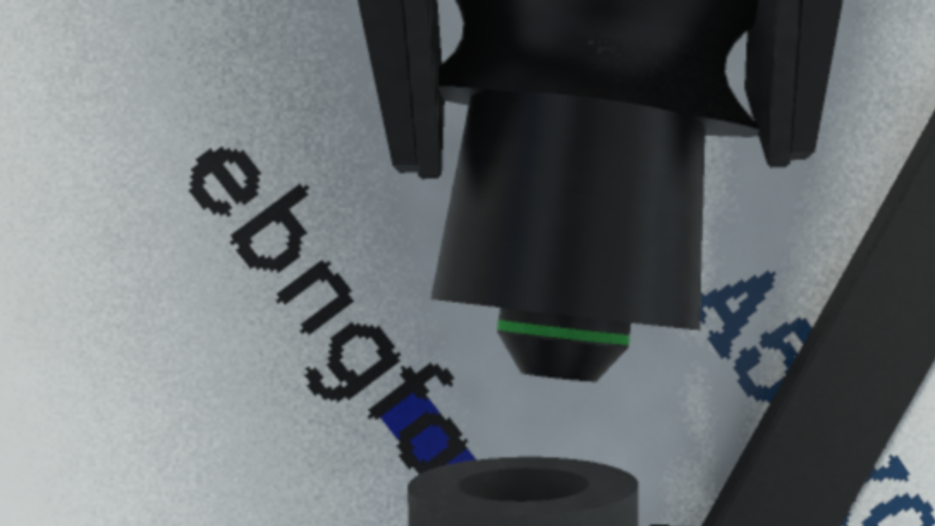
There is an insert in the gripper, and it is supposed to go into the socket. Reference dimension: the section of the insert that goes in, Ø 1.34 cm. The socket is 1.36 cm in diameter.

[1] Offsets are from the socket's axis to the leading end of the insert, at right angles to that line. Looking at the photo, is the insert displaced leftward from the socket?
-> No
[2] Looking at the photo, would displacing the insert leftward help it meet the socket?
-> Yes
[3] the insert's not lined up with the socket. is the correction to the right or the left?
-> to the left
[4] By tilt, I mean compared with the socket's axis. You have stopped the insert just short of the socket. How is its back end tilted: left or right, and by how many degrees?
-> Right, 7°
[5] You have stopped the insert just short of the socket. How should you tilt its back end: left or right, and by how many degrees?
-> Left, 7°
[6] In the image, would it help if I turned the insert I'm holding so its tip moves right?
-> Yes
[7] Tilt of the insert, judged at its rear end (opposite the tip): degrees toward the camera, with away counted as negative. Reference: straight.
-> -8°
